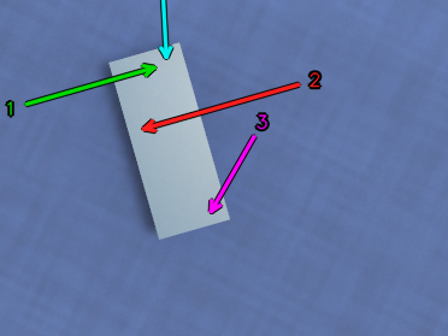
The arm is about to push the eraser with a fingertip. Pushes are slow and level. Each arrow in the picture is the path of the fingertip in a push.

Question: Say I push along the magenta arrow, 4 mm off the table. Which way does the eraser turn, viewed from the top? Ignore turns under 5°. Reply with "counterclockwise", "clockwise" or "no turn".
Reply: clockwise
